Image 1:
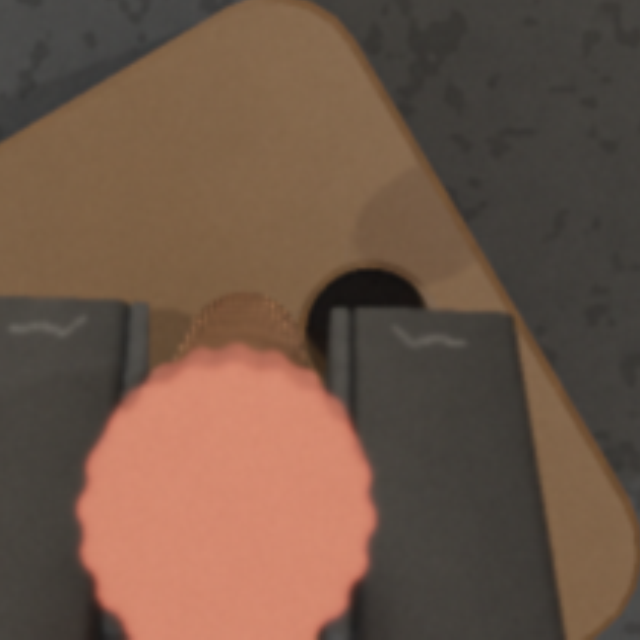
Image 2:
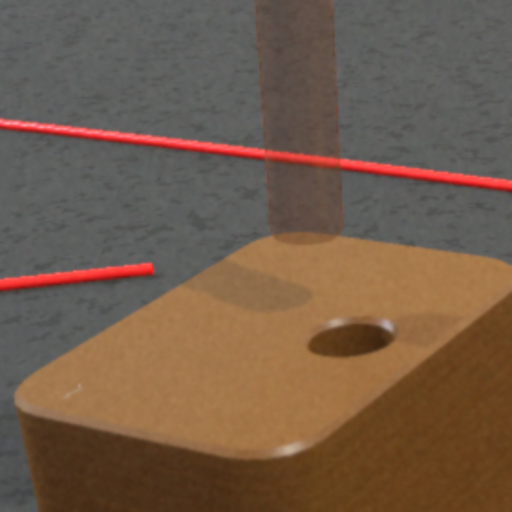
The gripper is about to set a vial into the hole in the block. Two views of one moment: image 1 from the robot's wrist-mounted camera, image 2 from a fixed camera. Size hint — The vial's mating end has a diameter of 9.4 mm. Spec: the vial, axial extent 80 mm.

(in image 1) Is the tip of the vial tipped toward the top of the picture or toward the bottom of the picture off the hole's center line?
Down
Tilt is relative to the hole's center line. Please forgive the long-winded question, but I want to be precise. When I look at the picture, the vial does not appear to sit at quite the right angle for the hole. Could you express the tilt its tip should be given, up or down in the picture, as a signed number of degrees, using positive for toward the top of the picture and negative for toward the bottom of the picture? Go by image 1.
+4°
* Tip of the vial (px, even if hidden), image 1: (243, 352)
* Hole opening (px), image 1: (370, 334)
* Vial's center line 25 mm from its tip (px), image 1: (240, 383)
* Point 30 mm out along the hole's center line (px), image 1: (395, 398)
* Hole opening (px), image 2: (350, 336)
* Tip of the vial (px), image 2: (307, 234)
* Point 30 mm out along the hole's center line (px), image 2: (323, 106)
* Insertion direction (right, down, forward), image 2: [0.07, 0.89, 0.45]
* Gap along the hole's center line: 0.0105 m
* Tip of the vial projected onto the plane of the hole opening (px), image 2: (316, 309)
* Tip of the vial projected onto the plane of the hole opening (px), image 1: (244, 332)
